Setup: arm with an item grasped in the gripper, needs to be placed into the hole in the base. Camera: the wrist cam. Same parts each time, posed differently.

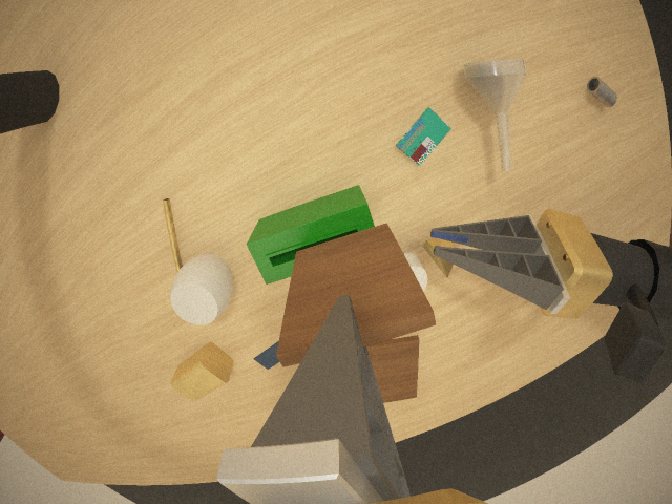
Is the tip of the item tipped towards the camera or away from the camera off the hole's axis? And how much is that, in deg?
2° away
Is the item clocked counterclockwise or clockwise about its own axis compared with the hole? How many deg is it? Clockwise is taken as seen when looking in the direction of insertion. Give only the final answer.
0°
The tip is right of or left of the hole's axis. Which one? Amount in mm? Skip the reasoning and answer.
18.6 mm right

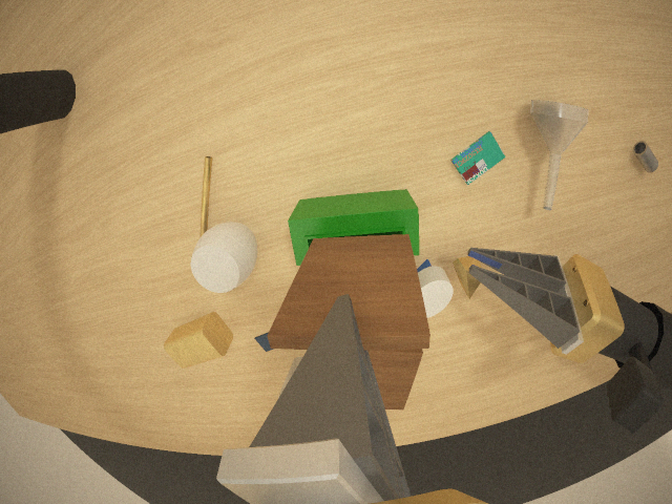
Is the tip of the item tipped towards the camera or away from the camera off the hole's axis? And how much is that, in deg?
1° away
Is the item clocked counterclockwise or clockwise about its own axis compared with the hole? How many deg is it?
1° clockwise
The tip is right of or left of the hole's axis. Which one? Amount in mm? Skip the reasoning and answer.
3.7 mm right

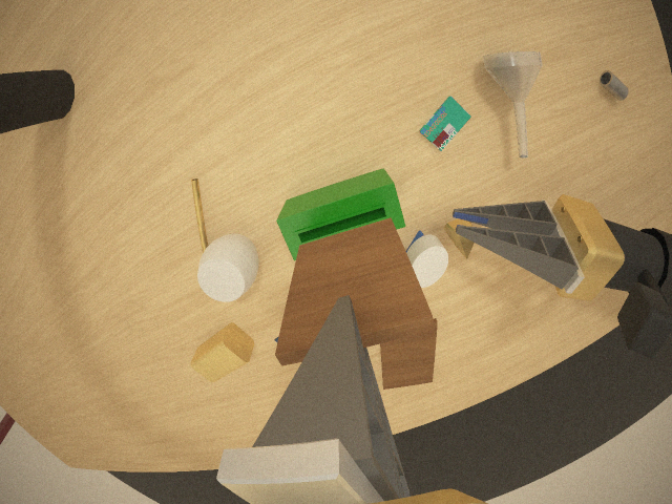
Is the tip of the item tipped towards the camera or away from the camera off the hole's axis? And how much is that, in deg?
0°
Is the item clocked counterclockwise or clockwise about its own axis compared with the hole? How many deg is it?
0°
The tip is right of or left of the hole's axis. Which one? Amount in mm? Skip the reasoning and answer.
2.4 mm right

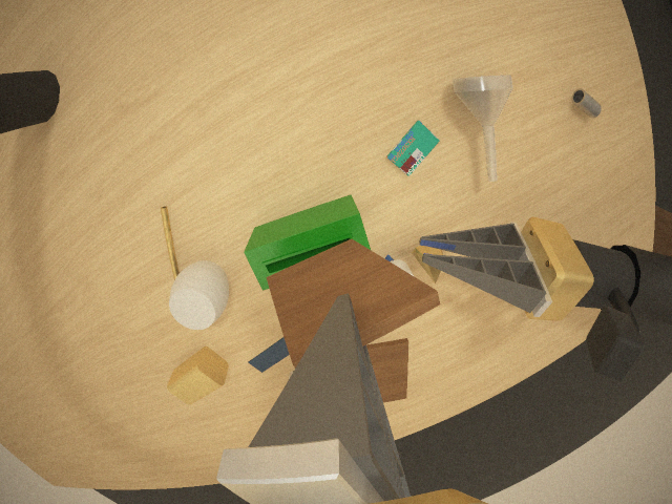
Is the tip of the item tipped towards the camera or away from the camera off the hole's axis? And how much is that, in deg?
11° away
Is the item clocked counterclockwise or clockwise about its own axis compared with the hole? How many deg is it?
1° counterclockwise
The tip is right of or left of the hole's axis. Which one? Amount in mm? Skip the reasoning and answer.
1.9 mm right

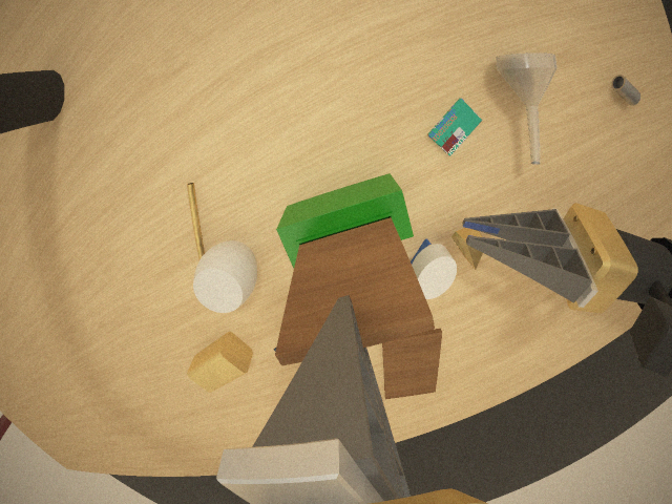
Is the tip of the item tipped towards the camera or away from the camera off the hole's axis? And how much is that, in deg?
0°
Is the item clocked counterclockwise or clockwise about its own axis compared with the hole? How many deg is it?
0°
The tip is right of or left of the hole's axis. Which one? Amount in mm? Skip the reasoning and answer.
0.0 mm

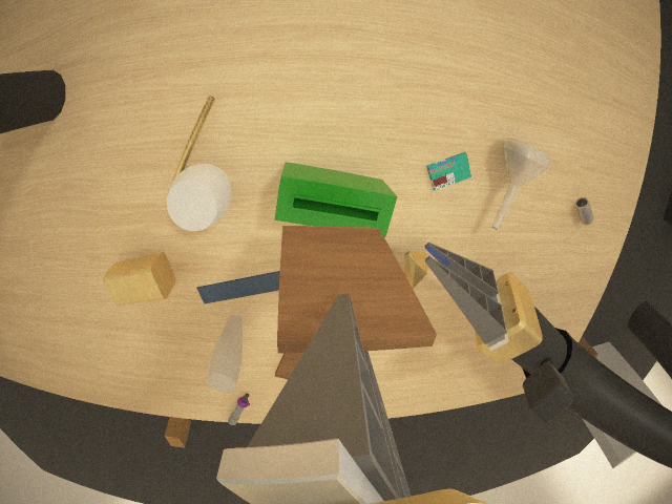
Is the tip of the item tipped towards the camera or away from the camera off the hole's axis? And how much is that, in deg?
2° towards
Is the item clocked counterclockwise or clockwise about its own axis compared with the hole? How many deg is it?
7° counterclockwise
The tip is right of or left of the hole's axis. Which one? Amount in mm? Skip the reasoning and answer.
6.4 mm left
